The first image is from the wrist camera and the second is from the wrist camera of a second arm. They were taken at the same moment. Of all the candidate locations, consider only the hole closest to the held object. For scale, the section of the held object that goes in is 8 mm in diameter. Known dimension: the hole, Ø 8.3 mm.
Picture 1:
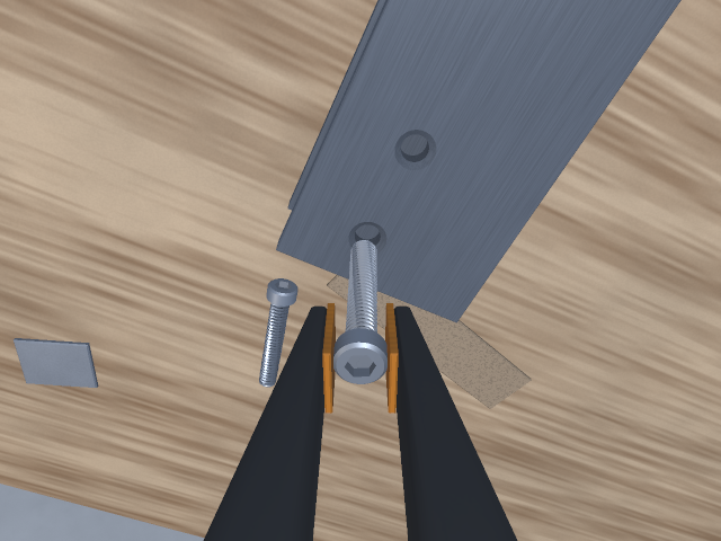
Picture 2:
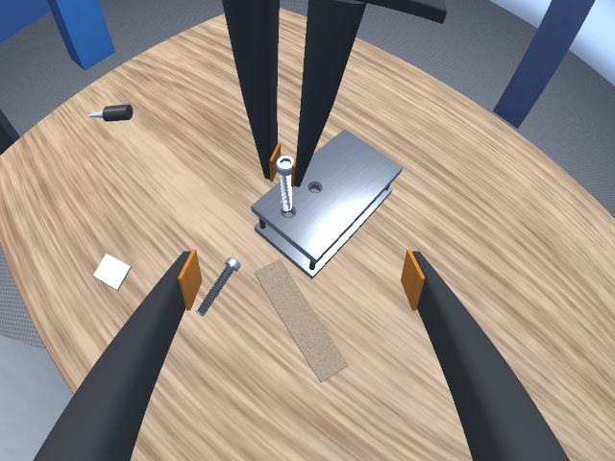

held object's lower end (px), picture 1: (363, 250)
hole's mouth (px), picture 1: (367, 239)
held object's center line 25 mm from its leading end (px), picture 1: (362, 296)
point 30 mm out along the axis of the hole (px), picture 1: (368, 290)
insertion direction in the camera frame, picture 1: [0.00, -0.51, 0.86]
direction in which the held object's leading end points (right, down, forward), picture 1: [0.02, -0.52, 0.85]
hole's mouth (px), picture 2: (288, 211)
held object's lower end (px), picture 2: (286, 207)
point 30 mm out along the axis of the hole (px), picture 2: (289, 188)
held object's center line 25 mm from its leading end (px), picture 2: (286, 188)
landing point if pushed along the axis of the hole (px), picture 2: (286, 211)
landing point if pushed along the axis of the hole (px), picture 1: (363, 240)

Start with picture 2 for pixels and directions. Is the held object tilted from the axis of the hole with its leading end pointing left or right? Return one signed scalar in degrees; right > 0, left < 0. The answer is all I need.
+1
